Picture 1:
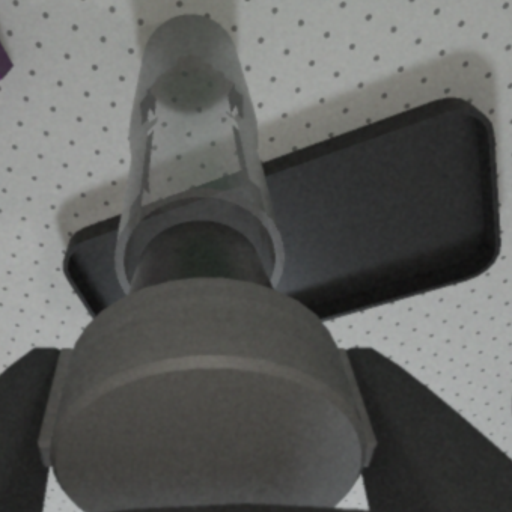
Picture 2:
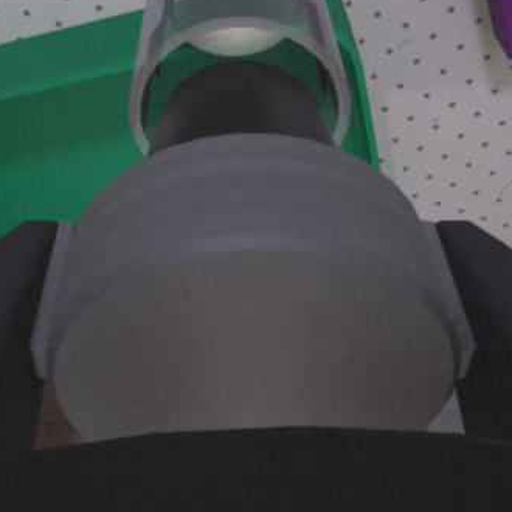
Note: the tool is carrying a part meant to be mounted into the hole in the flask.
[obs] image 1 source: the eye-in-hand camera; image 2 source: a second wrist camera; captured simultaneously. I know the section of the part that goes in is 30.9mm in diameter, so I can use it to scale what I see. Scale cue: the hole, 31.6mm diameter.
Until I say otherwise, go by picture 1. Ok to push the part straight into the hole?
Yes. It's lined up and straight, so slide it straight in.
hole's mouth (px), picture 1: (199, 264)
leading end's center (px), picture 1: (199, 273)
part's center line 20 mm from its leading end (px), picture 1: (202, 341)
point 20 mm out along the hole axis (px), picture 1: (202, 328)
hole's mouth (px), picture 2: (239, 116)
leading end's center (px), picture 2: (240, 129)
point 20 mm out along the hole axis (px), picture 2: (243, 200)
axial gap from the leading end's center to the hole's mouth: 0.33 cm
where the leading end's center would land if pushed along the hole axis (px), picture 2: (240, 116)
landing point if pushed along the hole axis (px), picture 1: (198, 264)
